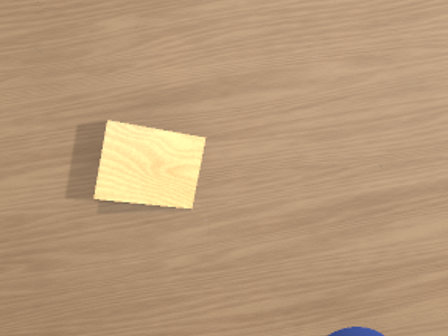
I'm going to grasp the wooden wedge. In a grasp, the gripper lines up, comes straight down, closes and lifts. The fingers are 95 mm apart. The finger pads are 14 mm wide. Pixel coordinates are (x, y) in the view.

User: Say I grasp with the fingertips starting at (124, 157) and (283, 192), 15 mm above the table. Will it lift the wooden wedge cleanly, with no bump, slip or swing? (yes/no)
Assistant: no
